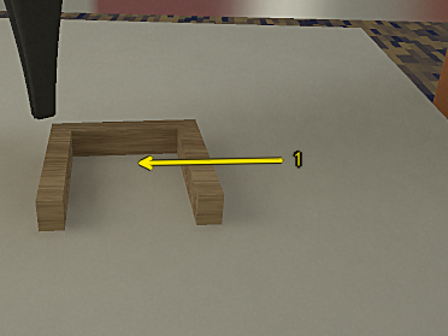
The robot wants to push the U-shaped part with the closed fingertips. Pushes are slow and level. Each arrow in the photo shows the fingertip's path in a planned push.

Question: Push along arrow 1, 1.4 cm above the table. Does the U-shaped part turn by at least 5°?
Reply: Yes.
